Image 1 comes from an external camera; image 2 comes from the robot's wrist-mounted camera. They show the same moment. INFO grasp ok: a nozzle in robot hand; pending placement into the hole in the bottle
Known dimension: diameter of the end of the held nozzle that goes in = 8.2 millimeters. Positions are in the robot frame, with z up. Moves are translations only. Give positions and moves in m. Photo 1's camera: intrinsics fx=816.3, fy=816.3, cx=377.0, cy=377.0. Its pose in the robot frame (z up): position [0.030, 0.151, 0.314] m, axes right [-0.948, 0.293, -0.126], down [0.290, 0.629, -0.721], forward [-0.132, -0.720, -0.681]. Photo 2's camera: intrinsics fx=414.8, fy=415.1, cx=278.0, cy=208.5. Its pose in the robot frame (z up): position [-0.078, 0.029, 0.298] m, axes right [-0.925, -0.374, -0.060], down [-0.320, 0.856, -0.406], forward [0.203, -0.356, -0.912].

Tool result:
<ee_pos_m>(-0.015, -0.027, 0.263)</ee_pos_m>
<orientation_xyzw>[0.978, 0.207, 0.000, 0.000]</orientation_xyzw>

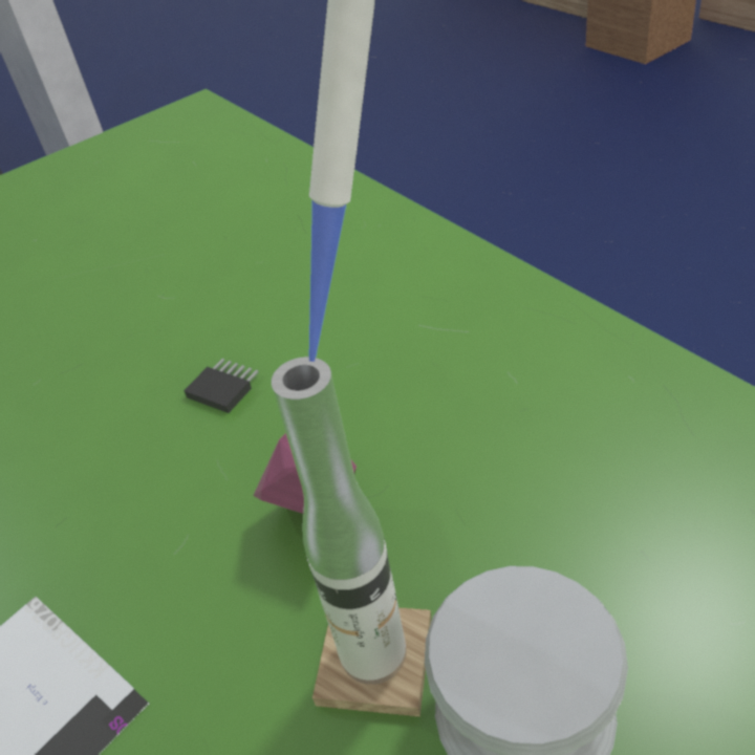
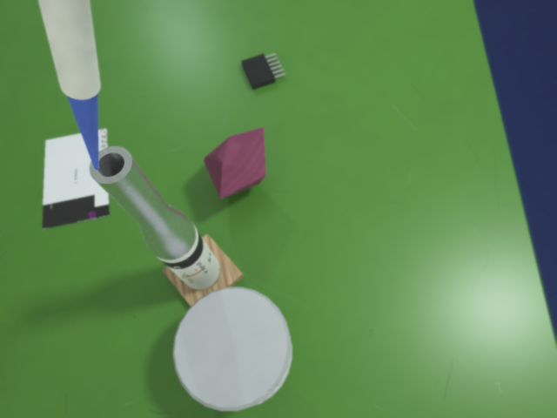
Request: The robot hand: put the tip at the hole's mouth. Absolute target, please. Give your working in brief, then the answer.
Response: Now at (-0.015, -0.027, 0.263)
Move by (0.003, -0.007, -0.011)
x: -0.015 + 0.003 = -0.012
y: -0.027 - 0.007 = -0.034
z: 0.263 - 0.011 = 0.252
Answer: (-0.012, -0.034, 0.252)
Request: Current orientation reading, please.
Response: [0.978, 0.207, 0.000, 0.000]
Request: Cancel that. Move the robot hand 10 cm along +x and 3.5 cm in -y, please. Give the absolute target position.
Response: (0.085, -0.062, 0.263)
